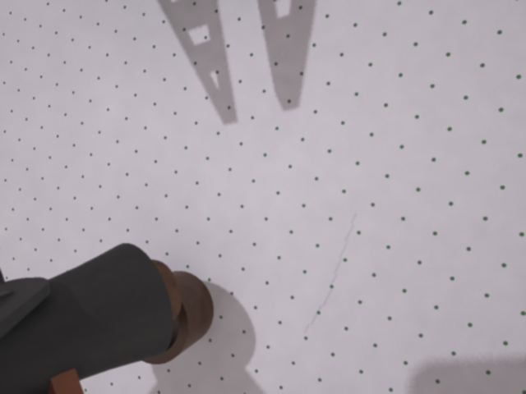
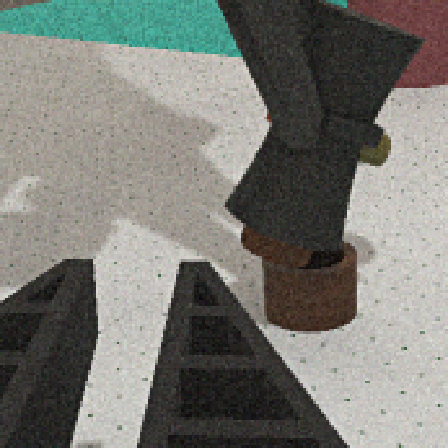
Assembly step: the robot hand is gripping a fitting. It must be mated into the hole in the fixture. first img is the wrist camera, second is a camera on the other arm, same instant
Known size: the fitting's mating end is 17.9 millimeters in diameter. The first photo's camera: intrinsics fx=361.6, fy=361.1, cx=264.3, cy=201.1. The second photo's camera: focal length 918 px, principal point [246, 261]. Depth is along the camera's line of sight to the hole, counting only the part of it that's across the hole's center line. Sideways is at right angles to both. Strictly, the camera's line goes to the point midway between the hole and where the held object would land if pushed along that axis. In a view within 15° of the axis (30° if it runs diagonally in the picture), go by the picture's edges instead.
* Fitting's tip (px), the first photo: [161, 290]
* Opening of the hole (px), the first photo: [151, 322]
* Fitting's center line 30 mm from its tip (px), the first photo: [42, 337]
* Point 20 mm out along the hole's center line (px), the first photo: [101, 348]
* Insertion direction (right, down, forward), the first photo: [0.31, 0.00, 0.95]
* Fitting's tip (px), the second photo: [273, 251]
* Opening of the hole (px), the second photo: [309, 254]
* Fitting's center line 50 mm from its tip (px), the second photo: [347, 58]
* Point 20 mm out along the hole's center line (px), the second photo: [307, 181]
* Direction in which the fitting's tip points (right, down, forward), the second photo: [-0.33, 0.89, 0.32]
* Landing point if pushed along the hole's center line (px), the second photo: [274, 272]
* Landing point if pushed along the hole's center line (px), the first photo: [172, 285]
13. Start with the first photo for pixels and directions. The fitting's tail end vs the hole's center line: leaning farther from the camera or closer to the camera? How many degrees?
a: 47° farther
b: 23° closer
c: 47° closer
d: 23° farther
d
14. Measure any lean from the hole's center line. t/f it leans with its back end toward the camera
false
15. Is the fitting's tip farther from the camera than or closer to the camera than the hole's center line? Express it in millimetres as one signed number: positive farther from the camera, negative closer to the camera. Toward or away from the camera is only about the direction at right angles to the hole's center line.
-11.6
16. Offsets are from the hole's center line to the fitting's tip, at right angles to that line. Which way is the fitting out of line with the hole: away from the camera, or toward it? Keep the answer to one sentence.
It is out of line toward the camera.
